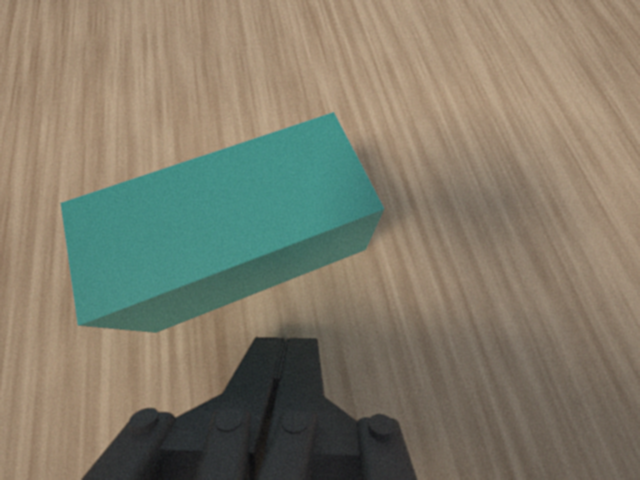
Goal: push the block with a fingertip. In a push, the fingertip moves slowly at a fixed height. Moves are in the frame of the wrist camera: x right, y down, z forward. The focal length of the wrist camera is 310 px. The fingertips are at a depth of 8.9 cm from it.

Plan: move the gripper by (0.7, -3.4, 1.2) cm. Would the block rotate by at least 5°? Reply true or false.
true

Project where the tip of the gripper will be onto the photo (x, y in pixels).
(310, 238)

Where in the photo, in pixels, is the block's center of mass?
(238, 230)

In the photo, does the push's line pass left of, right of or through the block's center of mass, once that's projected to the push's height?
Right of it
